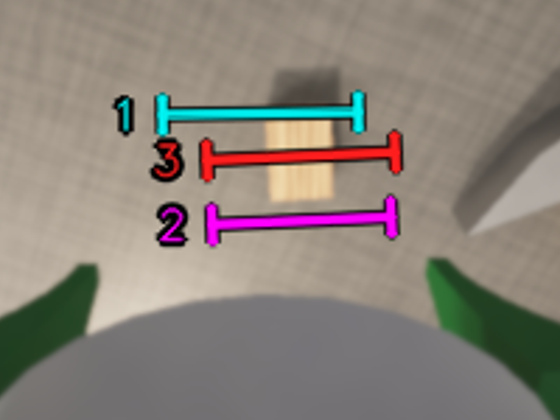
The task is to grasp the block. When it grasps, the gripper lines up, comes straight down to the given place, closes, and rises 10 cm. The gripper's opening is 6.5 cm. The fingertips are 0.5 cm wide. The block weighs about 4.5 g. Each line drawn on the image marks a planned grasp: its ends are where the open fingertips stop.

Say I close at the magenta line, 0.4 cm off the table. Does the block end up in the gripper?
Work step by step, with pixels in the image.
Open fingertips: (212, 224) and (391, 217)
Way in: clear.
Between the pads: nothing. They close 1.0 cm to the side of it.
Answer: No
